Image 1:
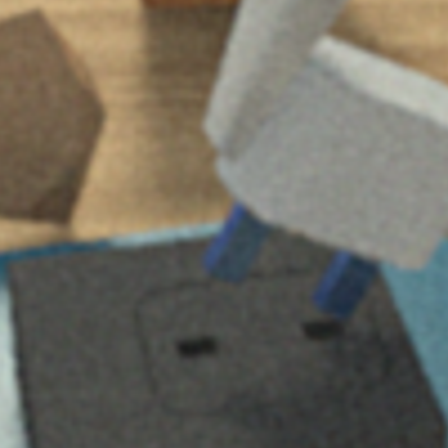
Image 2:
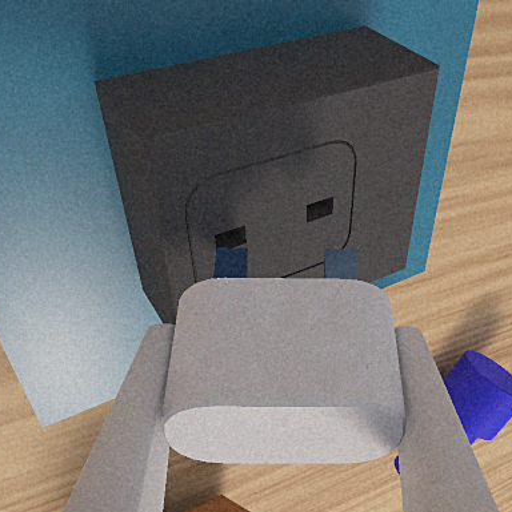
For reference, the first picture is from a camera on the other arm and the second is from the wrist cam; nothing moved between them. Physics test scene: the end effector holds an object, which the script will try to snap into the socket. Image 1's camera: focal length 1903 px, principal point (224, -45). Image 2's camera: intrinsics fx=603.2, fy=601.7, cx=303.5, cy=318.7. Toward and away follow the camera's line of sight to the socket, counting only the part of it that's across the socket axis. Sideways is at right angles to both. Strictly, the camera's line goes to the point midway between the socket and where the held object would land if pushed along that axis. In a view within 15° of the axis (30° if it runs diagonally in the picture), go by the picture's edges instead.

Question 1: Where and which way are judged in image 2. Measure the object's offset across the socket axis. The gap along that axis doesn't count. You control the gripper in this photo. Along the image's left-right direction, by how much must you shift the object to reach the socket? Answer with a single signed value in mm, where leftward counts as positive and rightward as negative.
-2.9 mm

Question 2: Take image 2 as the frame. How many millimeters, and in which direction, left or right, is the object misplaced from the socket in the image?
2.9 mm, left

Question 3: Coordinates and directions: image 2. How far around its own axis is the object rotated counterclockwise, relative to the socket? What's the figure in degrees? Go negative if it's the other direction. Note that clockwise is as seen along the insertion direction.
1

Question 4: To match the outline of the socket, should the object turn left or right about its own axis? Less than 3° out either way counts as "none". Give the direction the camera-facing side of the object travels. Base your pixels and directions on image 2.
none

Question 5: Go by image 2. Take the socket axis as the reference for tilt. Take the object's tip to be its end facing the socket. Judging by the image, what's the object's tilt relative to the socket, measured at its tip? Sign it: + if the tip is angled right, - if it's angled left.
29°
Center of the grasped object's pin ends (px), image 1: (275, 292)
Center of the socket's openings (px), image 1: (260, 338)
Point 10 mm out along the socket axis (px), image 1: (261, 293)
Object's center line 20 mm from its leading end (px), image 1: (332, 195)
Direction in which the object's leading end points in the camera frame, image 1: [-0.46, 0.85, 0.24]
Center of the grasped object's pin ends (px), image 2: (286, 253)
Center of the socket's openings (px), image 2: (276, 223)
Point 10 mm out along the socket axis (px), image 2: (300, 248)
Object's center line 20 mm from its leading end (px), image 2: (285, 330)
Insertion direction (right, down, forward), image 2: [-0.51, -0.61, 0.61]
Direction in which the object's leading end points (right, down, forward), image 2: [-0.01, -0.79, 0.62]
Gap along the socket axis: 8.7 mm
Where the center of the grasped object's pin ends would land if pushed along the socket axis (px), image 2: (266, 231)
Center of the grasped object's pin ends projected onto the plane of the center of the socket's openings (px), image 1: (274, 331)

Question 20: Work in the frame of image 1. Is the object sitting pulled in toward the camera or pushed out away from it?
Pushed out away from the camera, 1.7 mm.

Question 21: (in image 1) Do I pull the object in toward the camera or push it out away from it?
Pull it in toward the camera, 1.7 mm.

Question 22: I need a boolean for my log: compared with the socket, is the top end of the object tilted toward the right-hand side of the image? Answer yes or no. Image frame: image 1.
yes

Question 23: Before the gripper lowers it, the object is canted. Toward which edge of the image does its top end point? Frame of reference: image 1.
Right
